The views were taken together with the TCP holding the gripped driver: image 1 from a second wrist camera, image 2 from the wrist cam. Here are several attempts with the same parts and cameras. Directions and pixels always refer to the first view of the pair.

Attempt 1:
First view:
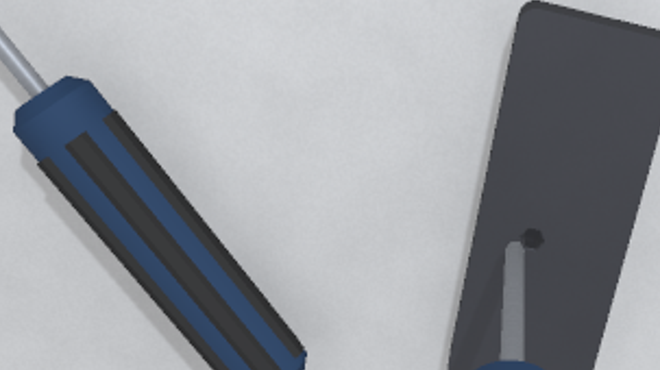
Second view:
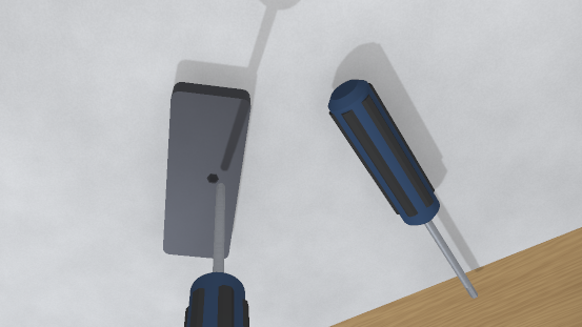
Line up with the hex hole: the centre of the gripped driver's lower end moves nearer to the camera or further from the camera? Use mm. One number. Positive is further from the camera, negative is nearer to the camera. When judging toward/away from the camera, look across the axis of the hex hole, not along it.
0.3

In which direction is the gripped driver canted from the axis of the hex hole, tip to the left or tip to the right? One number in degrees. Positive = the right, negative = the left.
0.2

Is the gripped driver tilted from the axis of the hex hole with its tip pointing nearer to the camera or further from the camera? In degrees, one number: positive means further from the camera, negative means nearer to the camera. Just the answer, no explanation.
-0.4

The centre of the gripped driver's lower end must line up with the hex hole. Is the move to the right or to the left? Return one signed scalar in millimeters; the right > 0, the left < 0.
3.7

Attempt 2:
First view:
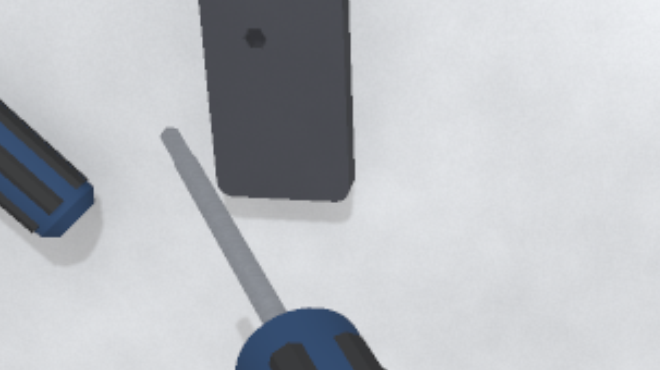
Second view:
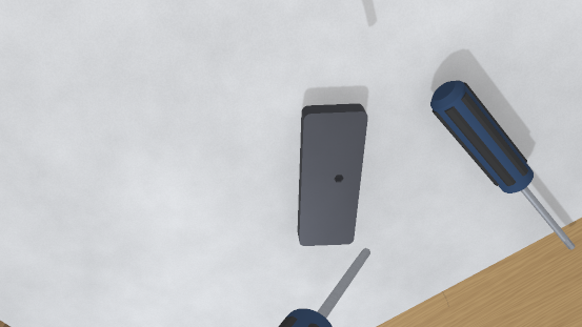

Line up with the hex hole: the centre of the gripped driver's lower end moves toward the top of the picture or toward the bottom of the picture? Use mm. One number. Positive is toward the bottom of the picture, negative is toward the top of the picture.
-3.5

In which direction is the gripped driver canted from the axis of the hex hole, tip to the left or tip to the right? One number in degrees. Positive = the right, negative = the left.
-27.6

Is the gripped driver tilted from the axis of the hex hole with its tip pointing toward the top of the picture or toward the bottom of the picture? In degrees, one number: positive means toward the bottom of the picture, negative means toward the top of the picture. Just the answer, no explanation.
-13.2

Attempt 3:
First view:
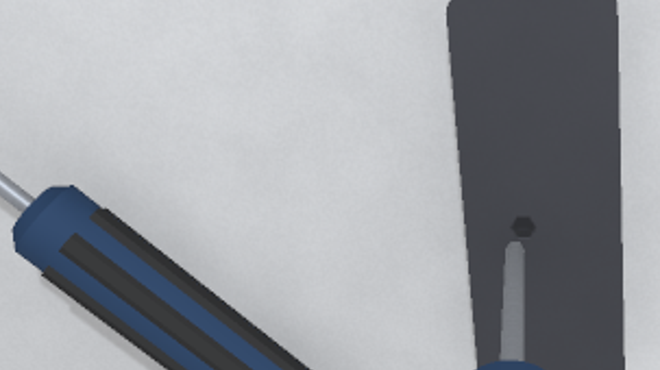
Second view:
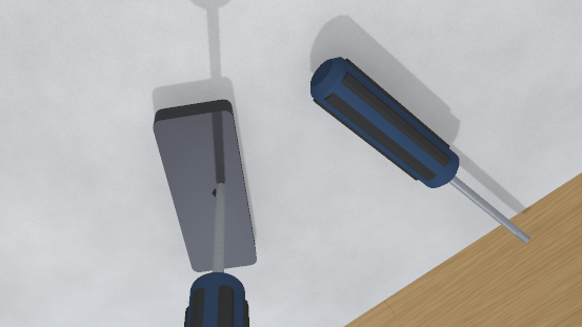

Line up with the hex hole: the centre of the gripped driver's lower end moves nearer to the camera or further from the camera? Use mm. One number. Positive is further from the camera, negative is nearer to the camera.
-4.4

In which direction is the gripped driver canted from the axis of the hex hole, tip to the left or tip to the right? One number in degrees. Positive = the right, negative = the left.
-2.0

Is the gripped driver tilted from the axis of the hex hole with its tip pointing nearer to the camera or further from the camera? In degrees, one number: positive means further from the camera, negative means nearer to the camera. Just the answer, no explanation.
-2.9

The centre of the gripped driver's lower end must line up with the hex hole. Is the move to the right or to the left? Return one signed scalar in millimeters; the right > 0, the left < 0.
1.2

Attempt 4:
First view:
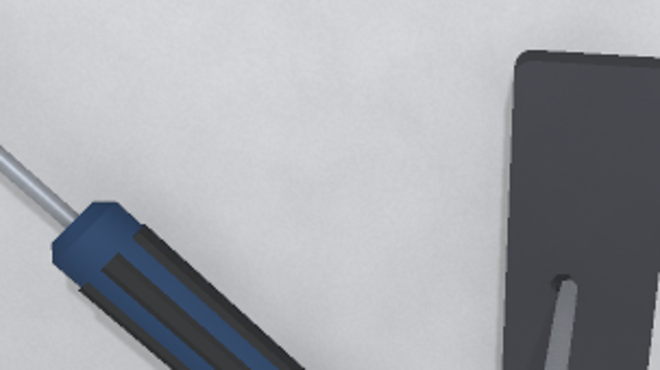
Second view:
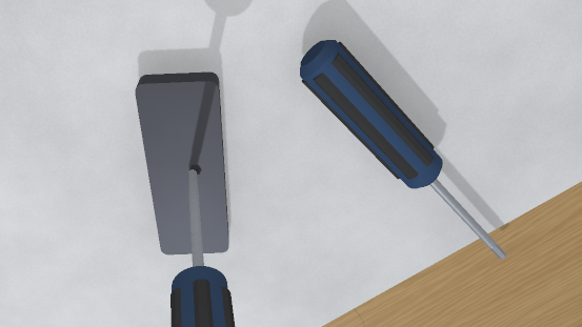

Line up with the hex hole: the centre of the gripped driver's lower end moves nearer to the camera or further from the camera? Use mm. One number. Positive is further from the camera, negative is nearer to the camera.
0.1

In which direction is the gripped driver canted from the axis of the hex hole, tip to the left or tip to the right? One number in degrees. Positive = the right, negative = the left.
4.6

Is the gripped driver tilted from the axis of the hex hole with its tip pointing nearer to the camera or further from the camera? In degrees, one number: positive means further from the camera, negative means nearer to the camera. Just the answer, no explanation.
4.1

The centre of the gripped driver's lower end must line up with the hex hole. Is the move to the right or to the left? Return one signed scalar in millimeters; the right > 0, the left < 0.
-1.3
